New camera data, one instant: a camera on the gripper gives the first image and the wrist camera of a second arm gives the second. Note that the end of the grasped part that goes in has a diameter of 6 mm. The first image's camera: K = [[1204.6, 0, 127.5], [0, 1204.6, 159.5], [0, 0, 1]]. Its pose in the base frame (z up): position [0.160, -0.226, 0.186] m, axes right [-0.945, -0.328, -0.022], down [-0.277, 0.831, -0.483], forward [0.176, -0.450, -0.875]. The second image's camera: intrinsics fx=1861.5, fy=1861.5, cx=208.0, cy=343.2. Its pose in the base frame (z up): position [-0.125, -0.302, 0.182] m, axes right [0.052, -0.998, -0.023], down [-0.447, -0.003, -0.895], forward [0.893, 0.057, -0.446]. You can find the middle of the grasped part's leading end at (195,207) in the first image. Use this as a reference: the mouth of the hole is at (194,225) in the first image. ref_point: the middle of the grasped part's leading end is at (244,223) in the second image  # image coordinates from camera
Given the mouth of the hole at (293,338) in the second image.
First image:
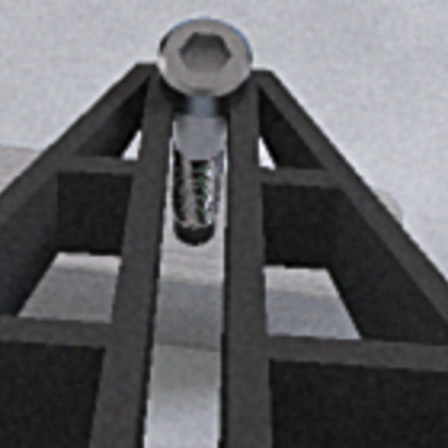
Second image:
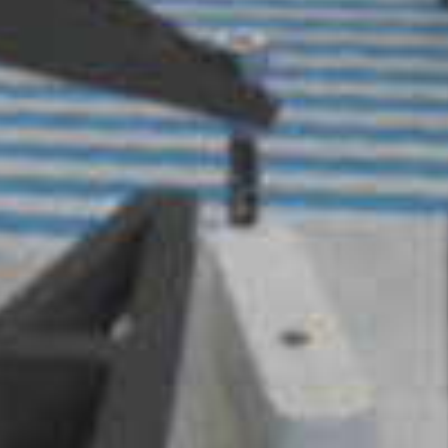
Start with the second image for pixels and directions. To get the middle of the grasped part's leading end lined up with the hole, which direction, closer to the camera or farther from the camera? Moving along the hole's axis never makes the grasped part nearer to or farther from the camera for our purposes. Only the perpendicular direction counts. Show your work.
The second image: bottom at (244,223), hole at (293,338)
The first image: bottom at (195,207), hole at (194,225)
Let g be the gap along the axis, d the offset away from the second image's camera, and s the offset to the right in the second image
s ≈ -8.7 mm
In the second image it looks 20.2 mm out along the axis: 0.9 g + 0.44 d + 0.01 s = 20.2
In the first image it looks 0.0 mm across the axis (right is positive): -0.97 d + 0.22 s = 0.0
Solving: g = 23.5 mm, d = -2.0 mm
=> Farther
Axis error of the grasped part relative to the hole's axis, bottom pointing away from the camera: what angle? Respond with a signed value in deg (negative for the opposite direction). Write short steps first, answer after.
If it were straight, the grasped part would be seen about 67° from end-on
It's seen about 67° from end-on
Its rear end leans 67 - 67 = 0°
=> 0
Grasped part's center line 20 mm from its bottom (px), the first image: (200,123)
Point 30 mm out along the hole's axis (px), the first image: (200,117)
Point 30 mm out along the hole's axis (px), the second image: (293,185)
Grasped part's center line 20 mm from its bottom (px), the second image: (242,115)
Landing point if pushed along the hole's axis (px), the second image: (246,344)
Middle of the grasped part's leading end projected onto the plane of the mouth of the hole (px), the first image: (190,283)
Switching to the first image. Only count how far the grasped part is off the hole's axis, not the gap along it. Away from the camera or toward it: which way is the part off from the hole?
toward
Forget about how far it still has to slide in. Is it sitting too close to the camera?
Yes
